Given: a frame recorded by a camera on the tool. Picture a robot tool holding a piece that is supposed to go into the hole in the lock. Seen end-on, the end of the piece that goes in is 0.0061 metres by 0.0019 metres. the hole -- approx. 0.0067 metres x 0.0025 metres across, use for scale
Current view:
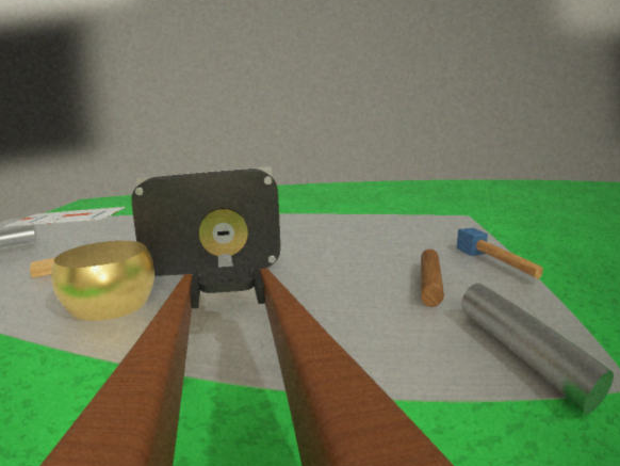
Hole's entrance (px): (223, 233)
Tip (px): (224, 255)
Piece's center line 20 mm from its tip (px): (225, 270)
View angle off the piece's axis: 17°
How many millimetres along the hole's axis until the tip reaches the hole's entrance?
Unclear from nearly end-on: about 37 to 59 mm. A side view would settle it.
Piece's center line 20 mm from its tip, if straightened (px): (226, 270)
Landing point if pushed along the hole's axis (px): (223, 233)
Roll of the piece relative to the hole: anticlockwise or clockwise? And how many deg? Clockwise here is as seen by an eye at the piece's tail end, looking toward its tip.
0°
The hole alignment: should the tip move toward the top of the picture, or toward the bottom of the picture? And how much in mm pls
0.0 mm
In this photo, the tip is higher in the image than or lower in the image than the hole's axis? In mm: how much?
0.0 mm
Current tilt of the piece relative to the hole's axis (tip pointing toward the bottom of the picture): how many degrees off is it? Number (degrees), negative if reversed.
0
